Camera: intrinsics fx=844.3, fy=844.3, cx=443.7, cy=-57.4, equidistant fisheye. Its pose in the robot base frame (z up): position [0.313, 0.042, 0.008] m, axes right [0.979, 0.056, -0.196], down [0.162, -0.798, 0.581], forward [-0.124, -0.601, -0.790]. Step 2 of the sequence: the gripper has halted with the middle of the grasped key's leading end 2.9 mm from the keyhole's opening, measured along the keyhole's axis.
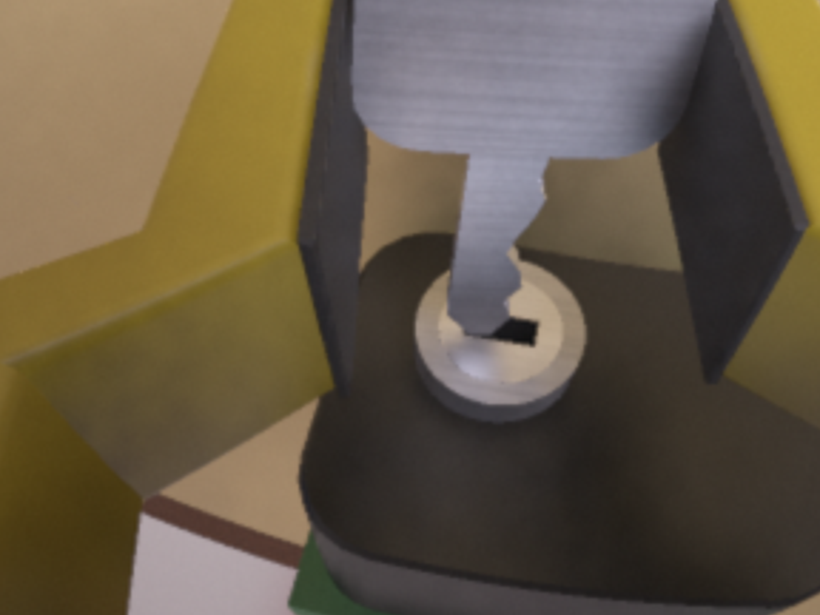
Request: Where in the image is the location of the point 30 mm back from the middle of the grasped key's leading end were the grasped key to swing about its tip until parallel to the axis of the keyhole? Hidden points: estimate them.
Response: (514, 136)
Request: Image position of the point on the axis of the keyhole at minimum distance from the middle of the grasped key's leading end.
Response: (504, 315)
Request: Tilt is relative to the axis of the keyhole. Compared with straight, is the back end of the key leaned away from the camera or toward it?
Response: Away from the camera
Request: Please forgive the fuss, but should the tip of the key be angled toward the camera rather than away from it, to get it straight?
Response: No
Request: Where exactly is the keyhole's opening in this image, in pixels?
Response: (501, 328)
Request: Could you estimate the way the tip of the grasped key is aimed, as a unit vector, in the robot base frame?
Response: [0.00, -0.98, 0.17]
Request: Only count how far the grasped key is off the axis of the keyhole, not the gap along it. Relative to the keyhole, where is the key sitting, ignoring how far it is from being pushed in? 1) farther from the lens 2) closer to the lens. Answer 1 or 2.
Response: 2
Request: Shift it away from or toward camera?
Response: Away
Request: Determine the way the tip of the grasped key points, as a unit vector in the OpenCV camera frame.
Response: [-0.09, 0.89, 0.45]
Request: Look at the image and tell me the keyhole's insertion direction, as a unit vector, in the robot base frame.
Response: [0.00, -1.00, 0.00]
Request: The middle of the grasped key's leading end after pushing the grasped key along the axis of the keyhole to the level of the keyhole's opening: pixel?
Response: (475, 337)
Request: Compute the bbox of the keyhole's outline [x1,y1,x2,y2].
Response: [461, 308, 539, 347]
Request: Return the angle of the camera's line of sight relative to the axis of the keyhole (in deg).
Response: 28°
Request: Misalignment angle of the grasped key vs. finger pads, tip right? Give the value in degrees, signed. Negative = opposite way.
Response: -5
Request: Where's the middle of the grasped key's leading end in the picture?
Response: (478, 324)
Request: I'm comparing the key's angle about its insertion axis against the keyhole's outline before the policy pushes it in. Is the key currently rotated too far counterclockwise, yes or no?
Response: Yes.
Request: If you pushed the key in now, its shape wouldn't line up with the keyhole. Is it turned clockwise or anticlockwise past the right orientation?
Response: It's turned anticlockwise past it.
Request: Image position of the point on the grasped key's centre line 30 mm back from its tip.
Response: (521, 89)
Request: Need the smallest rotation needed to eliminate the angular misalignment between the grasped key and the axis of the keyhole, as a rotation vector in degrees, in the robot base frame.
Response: [10, 0, 0]
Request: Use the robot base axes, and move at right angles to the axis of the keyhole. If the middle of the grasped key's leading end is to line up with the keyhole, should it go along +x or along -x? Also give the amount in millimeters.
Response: +x, 2.4 mm
